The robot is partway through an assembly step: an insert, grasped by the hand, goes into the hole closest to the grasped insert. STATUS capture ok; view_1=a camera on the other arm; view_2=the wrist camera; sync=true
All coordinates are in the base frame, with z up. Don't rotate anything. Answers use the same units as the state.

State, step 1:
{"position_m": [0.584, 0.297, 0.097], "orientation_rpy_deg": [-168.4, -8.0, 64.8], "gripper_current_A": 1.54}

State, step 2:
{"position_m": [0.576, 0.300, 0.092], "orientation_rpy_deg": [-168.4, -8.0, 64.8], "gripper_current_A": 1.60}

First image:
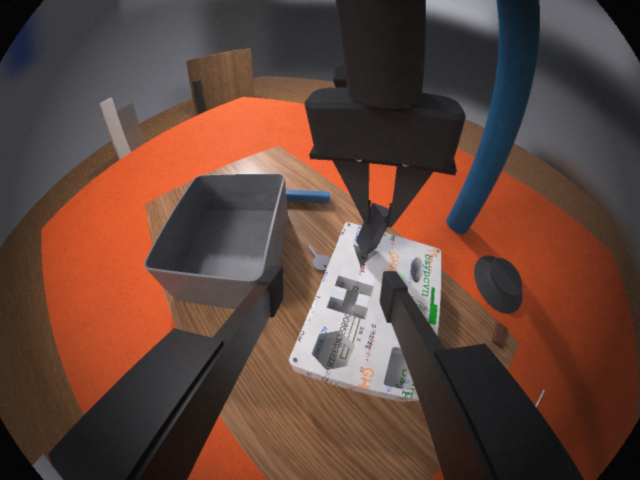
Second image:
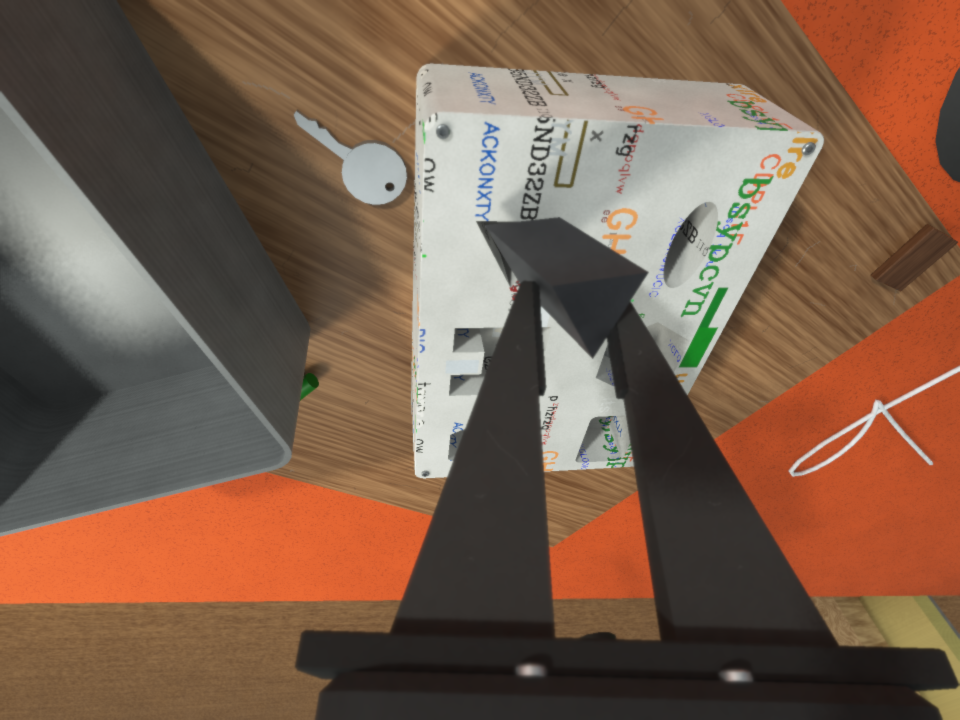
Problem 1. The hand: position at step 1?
[0.584, 0.297, 0.097]
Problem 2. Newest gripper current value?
1.60 A
